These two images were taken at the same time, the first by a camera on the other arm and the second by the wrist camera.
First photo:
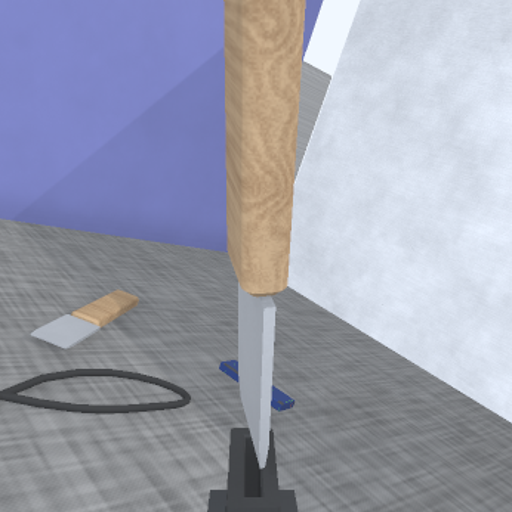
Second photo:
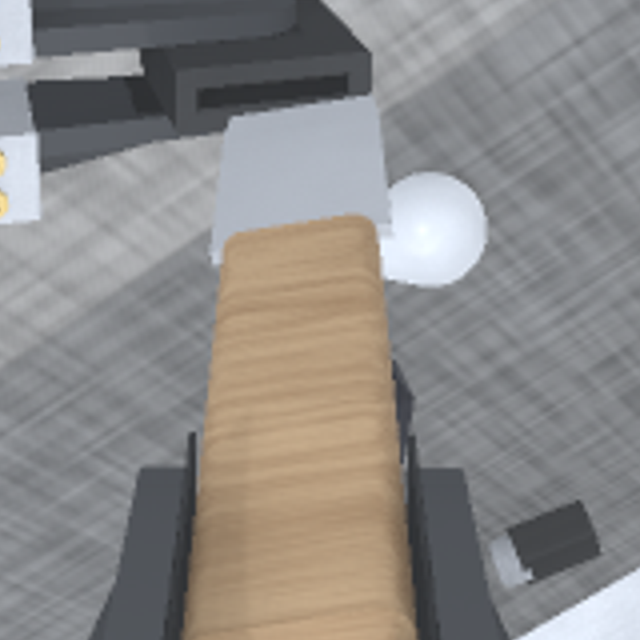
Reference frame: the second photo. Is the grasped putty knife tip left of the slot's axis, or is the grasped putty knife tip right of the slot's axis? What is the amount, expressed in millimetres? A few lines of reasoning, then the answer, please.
Tip at [302, 108], slot at [275, 92]
Gap along the axis ≈ 8.2 mm
Pushed straight in, it lands at [288, 90]
Its miss has a component of 13.1 px right
Scale that way ≈ 5.44 px/mm
Offset = 13.1 / 5.44 = 2.4 mm
Answer: Right, 2.4 mm
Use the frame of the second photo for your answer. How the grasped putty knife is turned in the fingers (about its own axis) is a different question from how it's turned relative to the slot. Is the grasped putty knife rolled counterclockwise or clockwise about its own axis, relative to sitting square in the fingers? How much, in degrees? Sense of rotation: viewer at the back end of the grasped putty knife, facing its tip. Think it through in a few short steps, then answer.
Across its tip, its midline runs from [231, 120] to [373, 97]
Square in the fingers, that would run from [229, 107] to [374, 110]
So it's rolled about 11° counterclockwise
Answer: Counterclockwise, 11°
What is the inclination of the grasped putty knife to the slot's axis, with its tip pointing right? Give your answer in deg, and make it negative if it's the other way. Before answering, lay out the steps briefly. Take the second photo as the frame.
Tip at [302, 108]
50 mm back along its center line: [301, 255]
If it were straight, that would be at [404, 245]
The difference has a component of 99.6 px left
At about 6.76 px/mm, that's 99.6 / 6.76 = 14.7 mm
Its back end leans asin(14.7 / 50) = 17° that way, so its tip points right
Answer: 17
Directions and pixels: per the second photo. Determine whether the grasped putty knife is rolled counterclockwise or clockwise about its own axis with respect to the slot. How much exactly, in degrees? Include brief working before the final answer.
Across its tip, its midline runs from [231, 120] to [373, 97]
Matched to the slot, that would run from [229, 107] to [374, 110]
So it's rolled about 11° counterclockwise
Answer: Counterclockwise, 11°
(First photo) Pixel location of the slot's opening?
[252, 462]
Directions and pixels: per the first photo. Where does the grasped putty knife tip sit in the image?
[252, 430]
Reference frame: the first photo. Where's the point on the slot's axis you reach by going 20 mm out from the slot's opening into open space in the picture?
[252, 393]
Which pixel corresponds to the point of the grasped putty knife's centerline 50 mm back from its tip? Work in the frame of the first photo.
[255, 260]
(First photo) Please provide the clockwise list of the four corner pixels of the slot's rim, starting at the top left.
[245, 435], [258, 435], [261, 495], [245, 495]
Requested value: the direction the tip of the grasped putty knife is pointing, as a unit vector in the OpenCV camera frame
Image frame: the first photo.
[-0.01, 0.81, 0.58]
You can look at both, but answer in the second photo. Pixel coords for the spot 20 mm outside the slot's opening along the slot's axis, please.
[309, 139]
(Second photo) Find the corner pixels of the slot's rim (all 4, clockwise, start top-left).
[199, 90], [349, 75], [349, 94], [199, 110]
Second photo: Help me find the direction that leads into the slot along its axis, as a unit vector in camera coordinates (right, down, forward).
[-0.33, -0.35, 0.88]
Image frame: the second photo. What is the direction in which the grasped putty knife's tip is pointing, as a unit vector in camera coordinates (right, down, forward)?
[-0.04, -0.37, 0.93]
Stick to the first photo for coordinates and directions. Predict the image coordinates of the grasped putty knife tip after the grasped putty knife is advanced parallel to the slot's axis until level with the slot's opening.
[251, 457]
